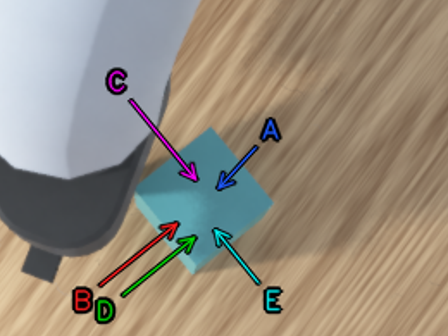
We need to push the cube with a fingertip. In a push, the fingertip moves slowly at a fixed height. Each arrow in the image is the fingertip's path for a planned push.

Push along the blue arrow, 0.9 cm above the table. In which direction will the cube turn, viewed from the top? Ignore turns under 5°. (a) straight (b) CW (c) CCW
a
